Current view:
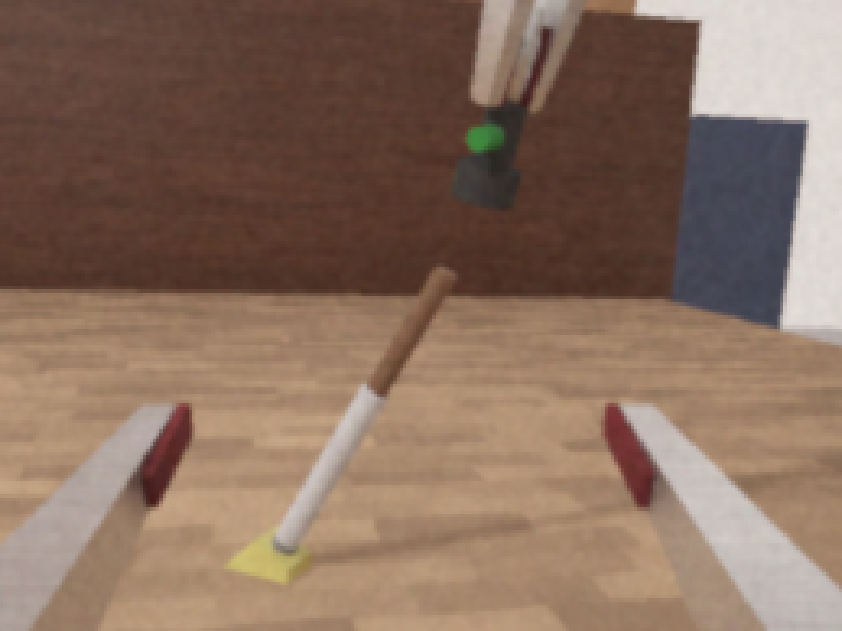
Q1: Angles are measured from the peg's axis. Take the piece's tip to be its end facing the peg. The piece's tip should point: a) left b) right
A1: a
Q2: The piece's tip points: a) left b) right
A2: b
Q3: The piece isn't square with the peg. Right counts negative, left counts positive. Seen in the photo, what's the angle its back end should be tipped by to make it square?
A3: -14.6°
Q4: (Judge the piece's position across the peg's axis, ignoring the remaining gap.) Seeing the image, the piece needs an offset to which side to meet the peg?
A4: The right
